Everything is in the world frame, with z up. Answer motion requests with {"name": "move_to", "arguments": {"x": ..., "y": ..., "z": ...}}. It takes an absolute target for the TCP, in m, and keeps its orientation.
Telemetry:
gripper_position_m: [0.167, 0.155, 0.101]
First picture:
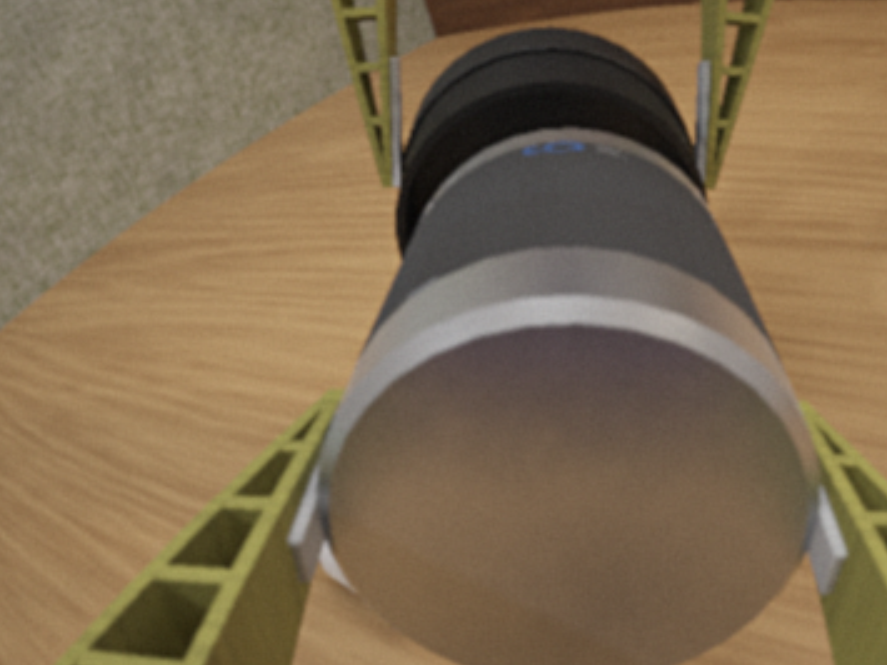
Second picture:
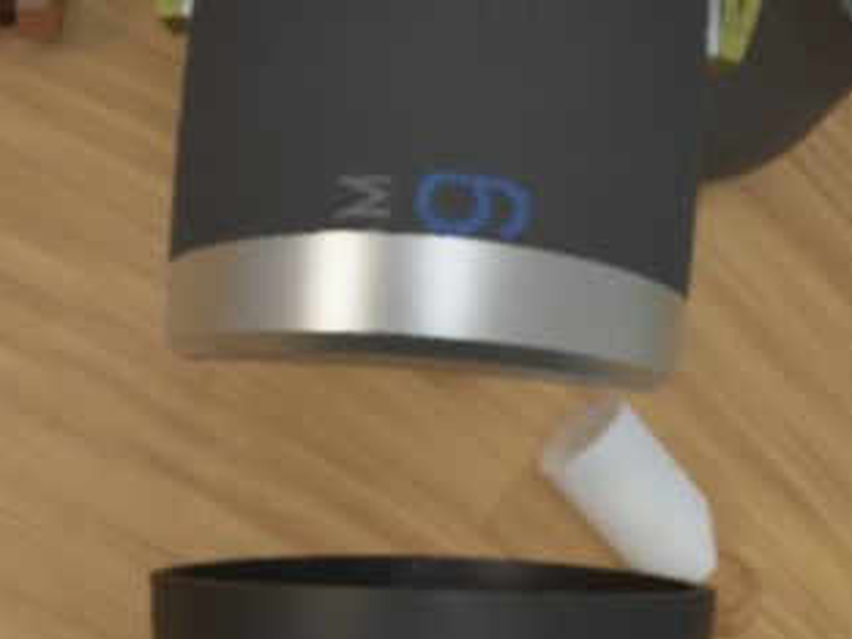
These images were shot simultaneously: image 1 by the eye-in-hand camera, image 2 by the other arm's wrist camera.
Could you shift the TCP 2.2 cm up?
{"name": "move_to", "arguments": {"x": 0.167, "y": 0.155, "z": 0.123}}
